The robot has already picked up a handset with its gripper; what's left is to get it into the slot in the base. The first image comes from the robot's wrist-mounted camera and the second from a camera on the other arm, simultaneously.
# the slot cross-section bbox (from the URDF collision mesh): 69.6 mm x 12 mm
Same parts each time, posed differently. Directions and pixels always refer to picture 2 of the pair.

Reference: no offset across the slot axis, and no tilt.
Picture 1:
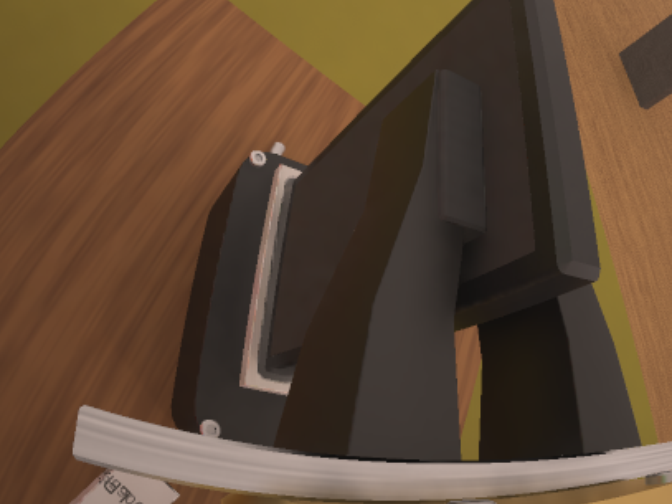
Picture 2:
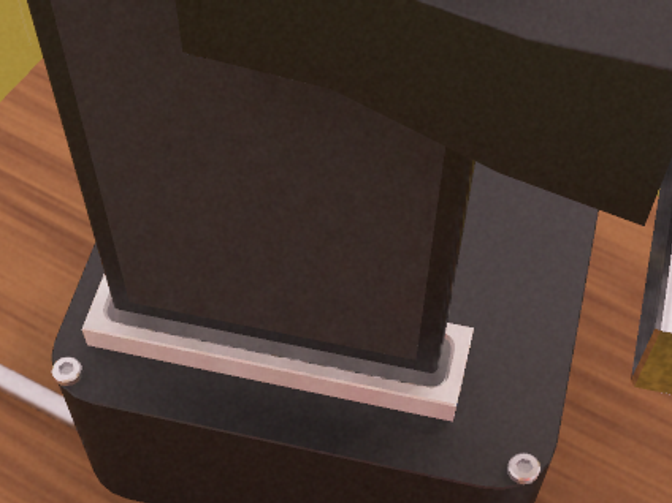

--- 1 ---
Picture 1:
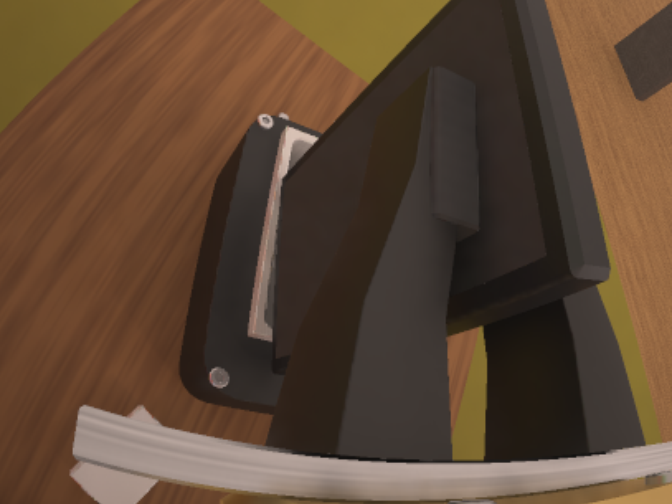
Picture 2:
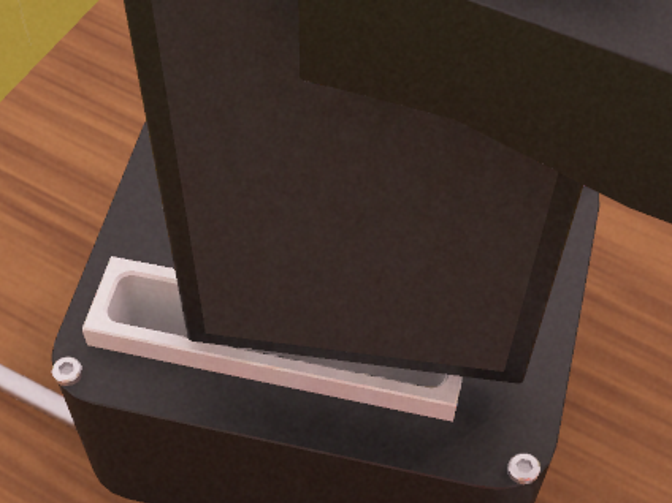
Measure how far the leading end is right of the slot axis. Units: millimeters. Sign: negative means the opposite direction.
15.6

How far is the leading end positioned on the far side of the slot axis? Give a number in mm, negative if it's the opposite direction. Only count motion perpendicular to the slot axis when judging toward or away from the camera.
-5.3

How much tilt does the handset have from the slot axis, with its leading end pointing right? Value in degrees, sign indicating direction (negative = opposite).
0
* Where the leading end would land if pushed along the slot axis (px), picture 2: (355, 348)
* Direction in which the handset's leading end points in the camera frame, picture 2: [0.03, 0.44, 0.90]

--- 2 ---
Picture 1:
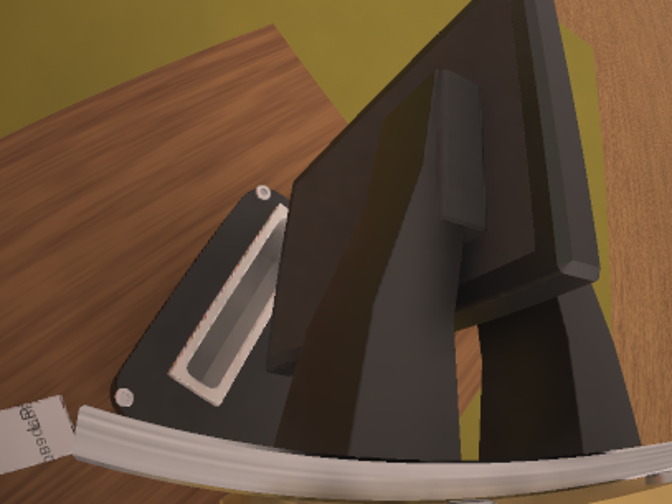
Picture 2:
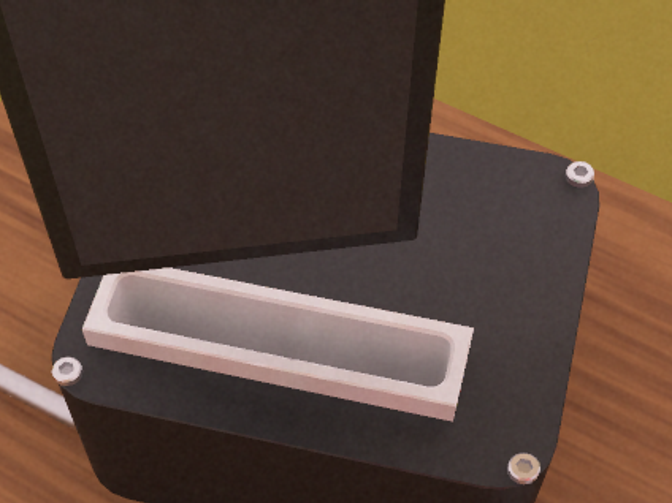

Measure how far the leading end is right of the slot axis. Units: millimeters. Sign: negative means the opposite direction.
-5.9

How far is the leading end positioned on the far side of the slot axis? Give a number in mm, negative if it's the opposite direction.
6.2

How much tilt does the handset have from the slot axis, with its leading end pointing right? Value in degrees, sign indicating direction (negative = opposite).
0
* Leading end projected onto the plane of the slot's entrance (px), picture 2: (245, 304)
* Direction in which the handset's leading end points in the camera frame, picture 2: [0.03, 0.44, 0.90]

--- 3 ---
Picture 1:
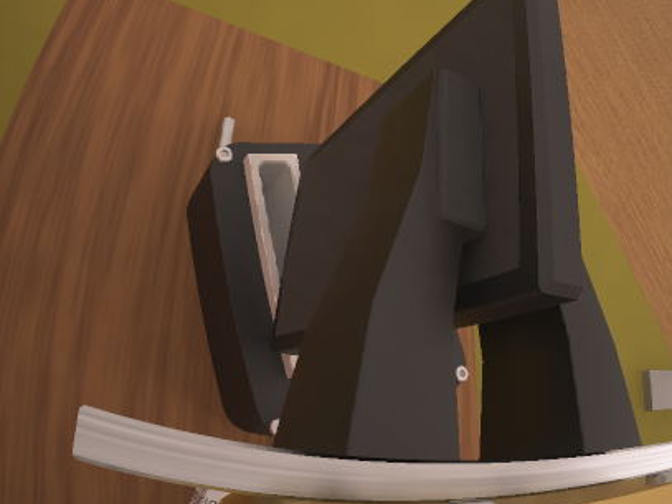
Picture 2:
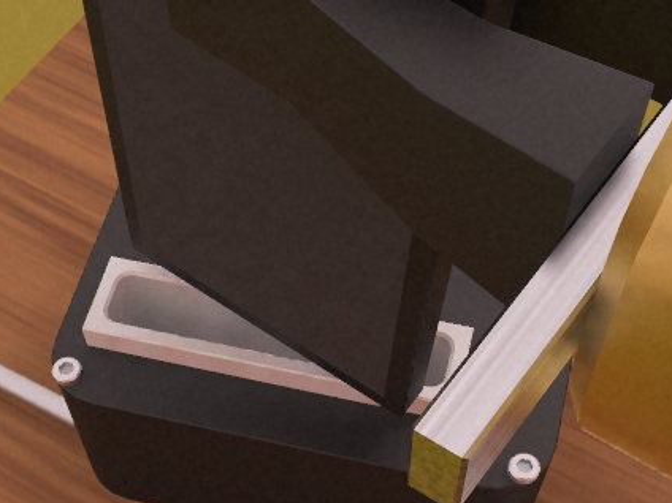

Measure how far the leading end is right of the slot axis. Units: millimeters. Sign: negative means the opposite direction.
-0.6

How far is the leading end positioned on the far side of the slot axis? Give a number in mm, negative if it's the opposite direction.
0.4

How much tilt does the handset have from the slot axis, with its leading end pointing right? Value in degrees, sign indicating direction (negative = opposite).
-2
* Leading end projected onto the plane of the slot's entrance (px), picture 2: (273, 325)
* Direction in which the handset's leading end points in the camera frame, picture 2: [0.00, 0.40, 0.92]

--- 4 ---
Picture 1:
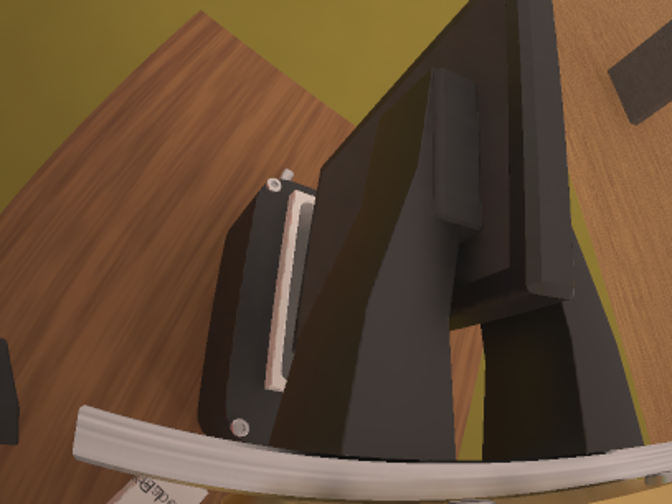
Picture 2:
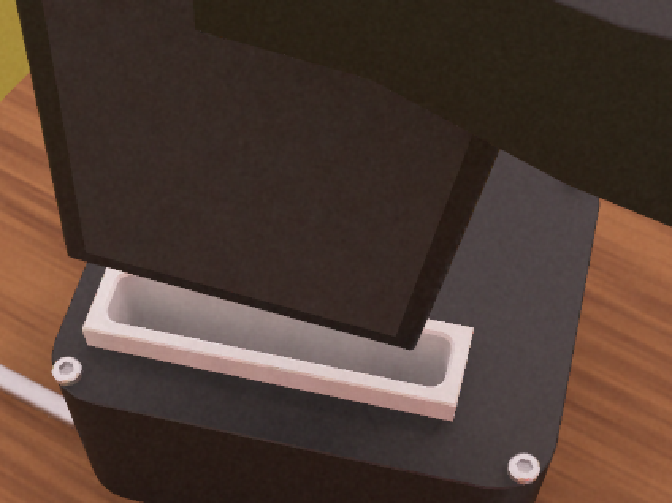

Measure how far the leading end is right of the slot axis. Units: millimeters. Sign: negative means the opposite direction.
-5.3

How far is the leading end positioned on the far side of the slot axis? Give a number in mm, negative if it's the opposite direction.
-2.7

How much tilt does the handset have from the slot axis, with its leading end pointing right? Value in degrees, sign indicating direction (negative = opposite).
-5
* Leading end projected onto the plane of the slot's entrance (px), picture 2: (250, 341)
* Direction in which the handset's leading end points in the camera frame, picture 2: [-0.08, 0.32, 0.94]
